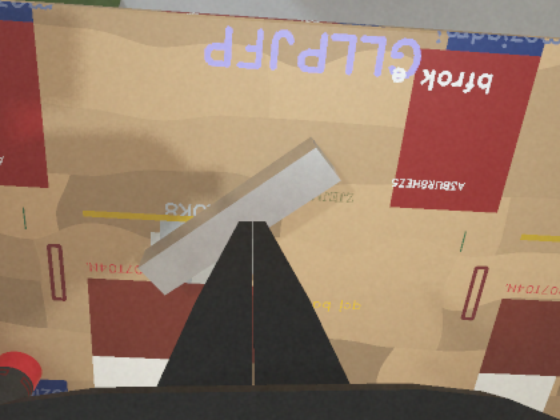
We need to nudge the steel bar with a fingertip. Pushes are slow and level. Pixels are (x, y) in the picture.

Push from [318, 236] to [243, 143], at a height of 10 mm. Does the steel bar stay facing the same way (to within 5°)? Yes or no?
No

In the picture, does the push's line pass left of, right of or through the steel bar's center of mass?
Right of it

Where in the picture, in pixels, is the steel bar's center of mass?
[236, 217]

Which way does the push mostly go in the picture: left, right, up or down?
up
